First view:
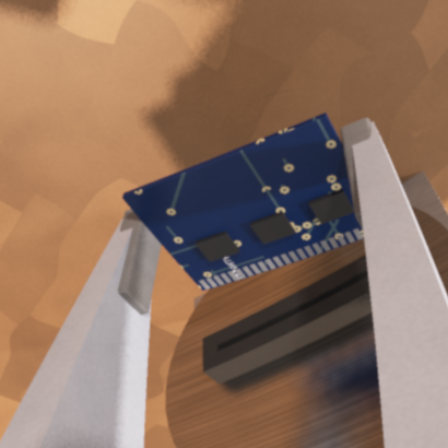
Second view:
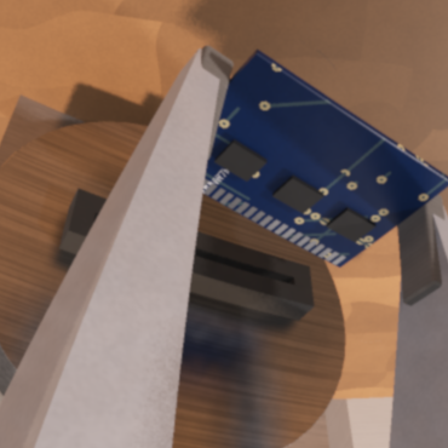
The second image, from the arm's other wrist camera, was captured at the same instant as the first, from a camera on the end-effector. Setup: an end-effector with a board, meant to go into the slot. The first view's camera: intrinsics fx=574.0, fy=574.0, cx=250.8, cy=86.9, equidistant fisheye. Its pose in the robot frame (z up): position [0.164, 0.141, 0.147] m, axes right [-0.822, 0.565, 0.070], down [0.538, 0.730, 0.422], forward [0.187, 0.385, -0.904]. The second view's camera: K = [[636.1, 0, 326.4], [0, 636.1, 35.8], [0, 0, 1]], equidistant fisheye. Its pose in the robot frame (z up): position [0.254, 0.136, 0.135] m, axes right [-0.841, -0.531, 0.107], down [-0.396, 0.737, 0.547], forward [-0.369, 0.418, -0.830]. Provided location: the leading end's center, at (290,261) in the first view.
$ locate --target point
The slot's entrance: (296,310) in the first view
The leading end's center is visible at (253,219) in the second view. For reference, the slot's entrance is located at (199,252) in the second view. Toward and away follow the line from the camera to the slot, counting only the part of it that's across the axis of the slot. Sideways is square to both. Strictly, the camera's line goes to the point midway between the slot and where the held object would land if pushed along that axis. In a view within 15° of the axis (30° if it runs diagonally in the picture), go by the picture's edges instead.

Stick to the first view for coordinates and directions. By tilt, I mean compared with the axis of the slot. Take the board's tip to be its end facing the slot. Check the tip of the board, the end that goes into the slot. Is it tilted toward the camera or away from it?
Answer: Away from it
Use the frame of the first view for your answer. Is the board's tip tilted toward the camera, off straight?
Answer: No.
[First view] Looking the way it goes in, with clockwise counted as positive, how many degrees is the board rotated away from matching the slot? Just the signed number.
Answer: +7
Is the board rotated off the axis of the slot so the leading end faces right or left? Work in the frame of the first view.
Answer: left
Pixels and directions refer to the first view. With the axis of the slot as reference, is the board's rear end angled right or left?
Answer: right
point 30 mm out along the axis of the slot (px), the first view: (226,238)
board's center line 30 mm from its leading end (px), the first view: (229,175)
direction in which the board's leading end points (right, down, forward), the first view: [0.46, 0.77, 0.45]
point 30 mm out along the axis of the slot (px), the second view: (265,168)
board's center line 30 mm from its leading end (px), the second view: (344,137)
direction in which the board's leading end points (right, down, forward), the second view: [-0.63, 0.66, 0.41]
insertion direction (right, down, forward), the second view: [-0.54, 0.73, 0.41]
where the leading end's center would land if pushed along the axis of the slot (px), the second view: (225,251)
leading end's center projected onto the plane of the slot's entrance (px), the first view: (317,291)
